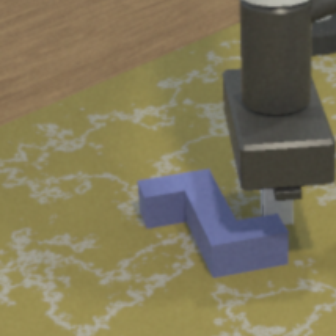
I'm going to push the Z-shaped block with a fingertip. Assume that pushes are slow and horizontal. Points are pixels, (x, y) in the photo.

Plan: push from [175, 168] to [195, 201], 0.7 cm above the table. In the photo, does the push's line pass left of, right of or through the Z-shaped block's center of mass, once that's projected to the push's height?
Through it

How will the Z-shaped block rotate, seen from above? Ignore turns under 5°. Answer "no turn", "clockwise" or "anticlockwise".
no turn
